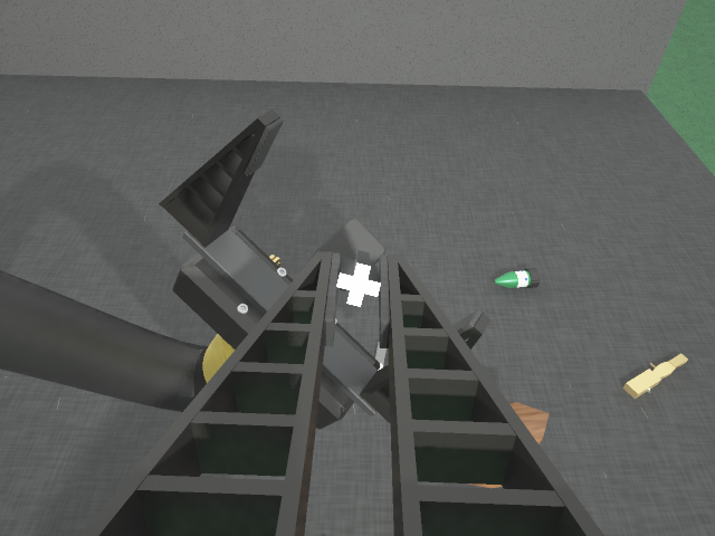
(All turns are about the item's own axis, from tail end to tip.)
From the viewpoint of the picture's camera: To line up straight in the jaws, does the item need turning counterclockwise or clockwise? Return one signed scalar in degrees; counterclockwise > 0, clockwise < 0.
12
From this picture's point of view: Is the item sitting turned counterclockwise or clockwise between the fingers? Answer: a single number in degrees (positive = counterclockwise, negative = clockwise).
-12
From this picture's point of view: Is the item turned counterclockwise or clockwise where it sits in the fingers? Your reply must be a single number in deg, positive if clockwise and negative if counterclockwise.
12
